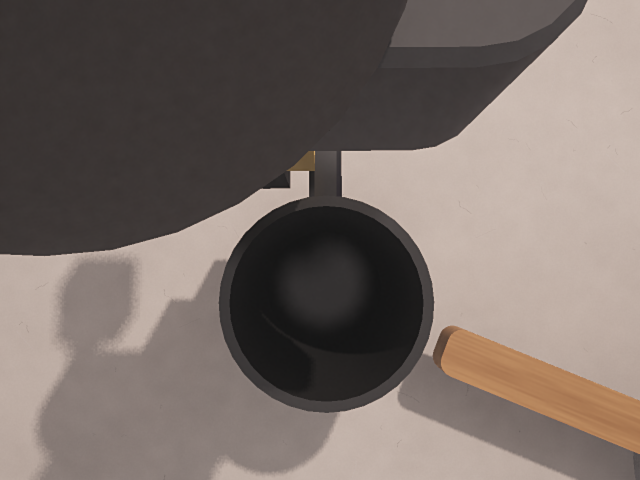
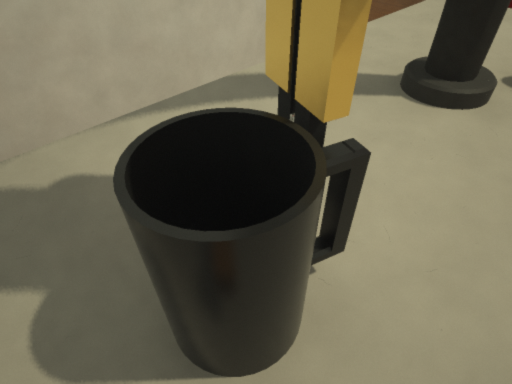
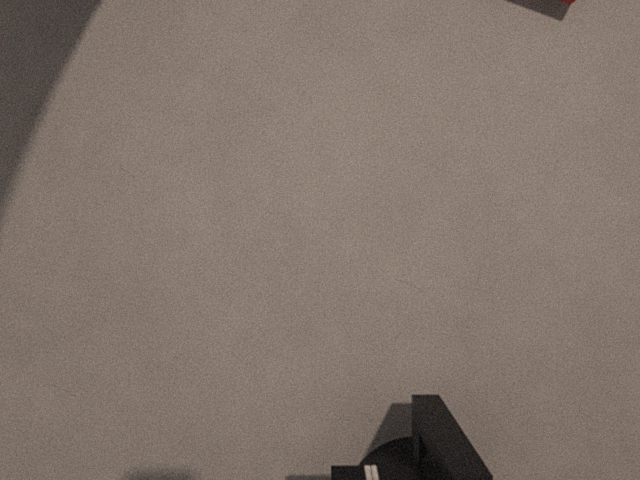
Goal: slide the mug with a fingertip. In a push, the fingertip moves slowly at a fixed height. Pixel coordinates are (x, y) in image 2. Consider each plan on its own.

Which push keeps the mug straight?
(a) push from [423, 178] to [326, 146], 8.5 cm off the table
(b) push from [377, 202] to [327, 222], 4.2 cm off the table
(b)

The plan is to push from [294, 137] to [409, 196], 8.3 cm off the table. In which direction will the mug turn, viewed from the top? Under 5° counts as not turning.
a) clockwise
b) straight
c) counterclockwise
a
